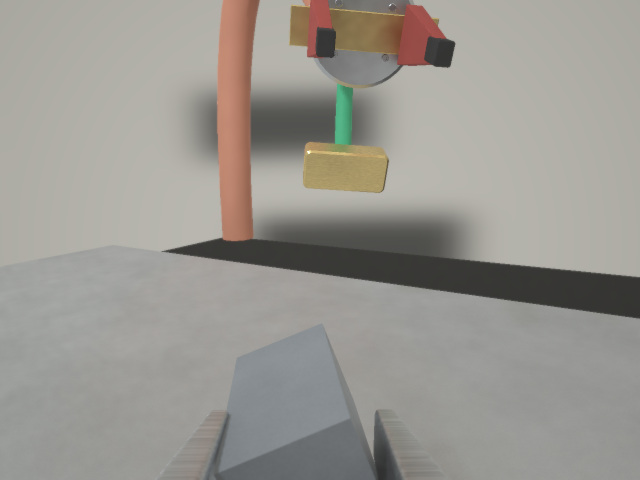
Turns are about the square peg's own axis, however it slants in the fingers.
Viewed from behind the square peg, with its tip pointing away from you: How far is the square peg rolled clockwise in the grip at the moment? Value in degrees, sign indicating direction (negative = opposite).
-22
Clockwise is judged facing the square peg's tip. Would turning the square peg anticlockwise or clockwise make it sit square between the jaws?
anticlockwise
